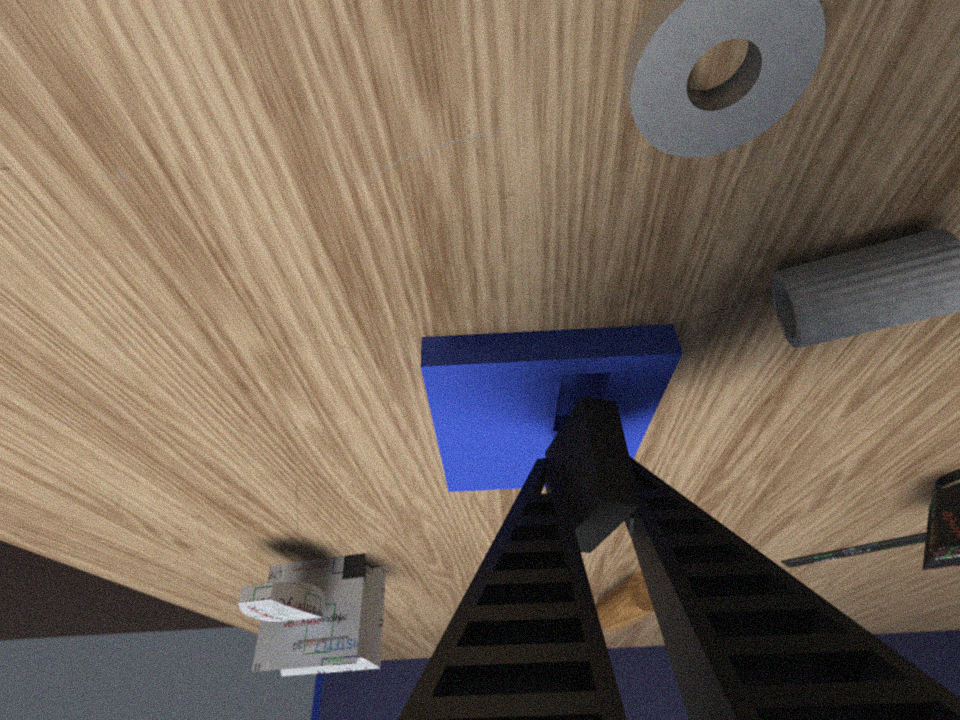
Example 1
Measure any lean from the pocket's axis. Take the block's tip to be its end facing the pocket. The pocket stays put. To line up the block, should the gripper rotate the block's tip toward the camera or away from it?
Rotate the tip 6.5° toward the camera.

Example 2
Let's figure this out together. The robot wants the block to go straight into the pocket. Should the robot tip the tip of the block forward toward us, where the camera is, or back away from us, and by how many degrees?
Forward toward us, 6.5 degrees.

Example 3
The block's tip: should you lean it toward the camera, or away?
toward

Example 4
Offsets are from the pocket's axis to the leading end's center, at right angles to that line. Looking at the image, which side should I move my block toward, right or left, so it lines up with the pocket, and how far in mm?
Right, 1.4 mm

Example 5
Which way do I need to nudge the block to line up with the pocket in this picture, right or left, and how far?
Right, 1.4 mm

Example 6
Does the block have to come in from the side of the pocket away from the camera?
Yes

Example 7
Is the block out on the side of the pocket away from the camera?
Yes

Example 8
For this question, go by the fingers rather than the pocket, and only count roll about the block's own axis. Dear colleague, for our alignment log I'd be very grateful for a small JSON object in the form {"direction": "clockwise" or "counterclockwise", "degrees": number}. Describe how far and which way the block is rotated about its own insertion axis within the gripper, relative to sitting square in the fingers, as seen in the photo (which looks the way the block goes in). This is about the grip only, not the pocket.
{"direction": "clockwise", "degrees": 17.6}

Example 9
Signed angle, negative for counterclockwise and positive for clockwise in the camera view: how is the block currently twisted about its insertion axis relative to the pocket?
17.6°

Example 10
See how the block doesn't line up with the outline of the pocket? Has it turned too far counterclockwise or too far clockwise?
clockwise
